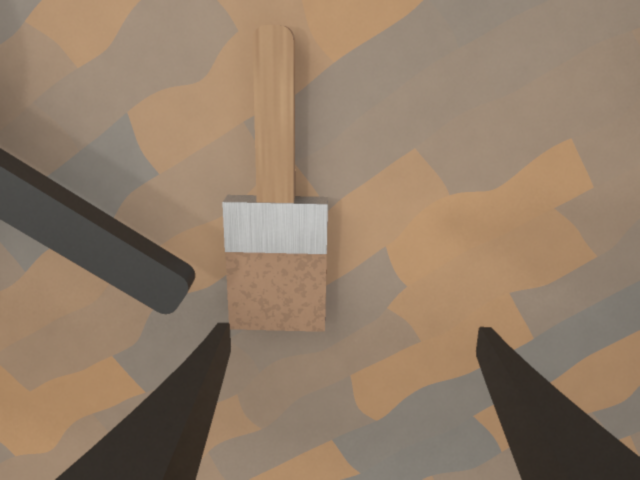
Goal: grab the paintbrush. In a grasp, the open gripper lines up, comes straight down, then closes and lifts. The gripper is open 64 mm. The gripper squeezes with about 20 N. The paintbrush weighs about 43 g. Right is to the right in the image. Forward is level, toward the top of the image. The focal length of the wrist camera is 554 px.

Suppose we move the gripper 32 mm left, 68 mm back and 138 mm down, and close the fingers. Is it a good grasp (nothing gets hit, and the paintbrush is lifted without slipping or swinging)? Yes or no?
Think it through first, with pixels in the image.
Open fingertips: (223, 311) and (341, 313)
Their height above the table: 6 mm
Way in: clear.
The fingers overlap it by 6 mm from their tips.
Width at the pads: 50 mm
Once gripped, the pads press on it head-on.
Weight: about 43 g
Center of mass: (276, 216), 55 mm horizontally from the middle of where it's gripped
The pads can hold that.
Answer: Yes

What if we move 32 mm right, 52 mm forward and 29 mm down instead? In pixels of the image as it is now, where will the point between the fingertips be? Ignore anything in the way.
(472, 117)

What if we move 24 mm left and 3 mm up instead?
(258, 343)

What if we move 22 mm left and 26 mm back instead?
(272, 419)
